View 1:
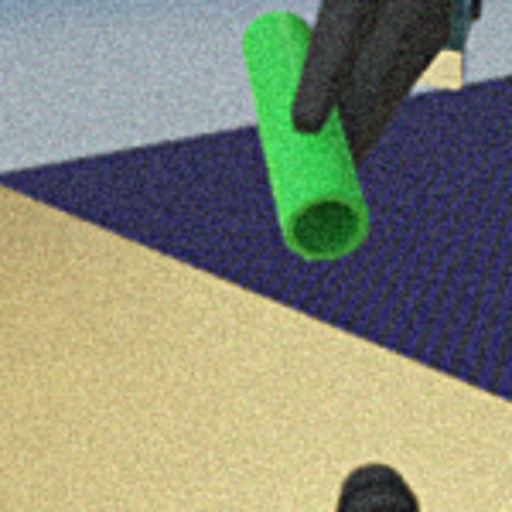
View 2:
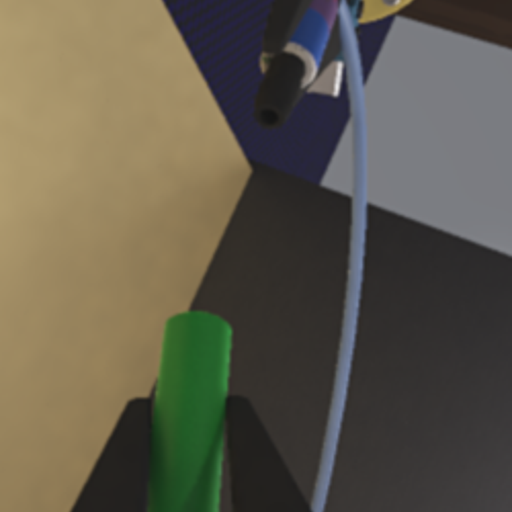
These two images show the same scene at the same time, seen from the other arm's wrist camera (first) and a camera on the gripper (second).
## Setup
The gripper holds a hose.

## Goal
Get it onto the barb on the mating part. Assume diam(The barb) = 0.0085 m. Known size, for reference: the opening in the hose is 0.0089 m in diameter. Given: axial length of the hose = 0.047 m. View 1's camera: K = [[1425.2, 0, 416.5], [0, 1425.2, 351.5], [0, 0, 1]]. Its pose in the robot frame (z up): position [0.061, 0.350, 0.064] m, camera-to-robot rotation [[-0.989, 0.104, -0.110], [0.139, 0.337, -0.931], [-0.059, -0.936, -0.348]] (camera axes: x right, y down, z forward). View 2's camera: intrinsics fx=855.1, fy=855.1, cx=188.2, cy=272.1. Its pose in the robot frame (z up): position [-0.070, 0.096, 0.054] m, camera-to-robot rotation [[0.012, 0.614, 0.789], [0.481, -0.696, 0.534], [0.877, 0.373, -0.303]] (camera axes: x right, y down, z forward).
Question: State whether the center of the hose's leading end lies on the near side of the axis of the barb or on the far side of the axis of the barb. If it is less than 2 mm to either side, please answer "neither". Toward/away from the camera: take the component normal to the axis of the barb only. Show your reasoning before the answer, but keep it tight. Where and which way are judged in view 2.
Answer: View 2: leading end at (197, 328), barb at (268, 117)
View 1: leading end at (326, 227), barb at (372, 489)
Let g be the gap along the axis, d the offset away from view 2's camera, and s the offset to the right in view 2
s ≈ 1.5 mm
In view 2 it looks 37.1 mm out along the axis: 0.68 g + 0.73 d = 37.1
In view 1 it looks 1.0 mm across the axis (right is positive): -1.0 d - 0.09 s = 1.0
Solving: g = 55.8 mm, d = -1.1 mm
=> neither
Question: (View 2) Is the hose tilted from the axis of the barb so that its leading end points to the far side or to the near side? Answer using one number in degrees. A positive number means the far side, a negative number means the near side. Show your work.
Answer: If it were straight, the hose would be seen about 58° from end-on
It's seen about 59° from end-on
Its rear end leans 59 - 58 = 1° to the far side, so its leading end points to the near side
=> -1
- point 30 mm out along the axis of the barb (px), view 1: (341, 337)
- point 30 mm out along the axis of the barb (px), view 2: (229, 220)
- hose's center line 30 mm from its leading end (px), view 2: (180, 499)
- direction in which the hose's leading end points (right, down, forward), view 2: [0.09, -0.82, 0.56]
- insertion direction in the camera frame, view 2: [0.30, -0.75, 0.58]
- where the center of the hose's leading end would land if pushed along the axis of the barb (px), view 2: (277, 115)
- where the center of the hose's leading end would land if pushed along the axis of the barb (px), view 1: (379, 474)
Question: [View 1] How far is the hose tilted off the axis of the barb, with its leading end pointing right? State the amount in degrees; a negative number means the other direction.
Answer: +2
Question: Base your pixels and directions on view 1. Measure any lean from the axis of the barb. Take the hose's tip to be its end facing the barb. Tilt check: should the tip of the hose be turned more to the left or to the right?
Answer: left
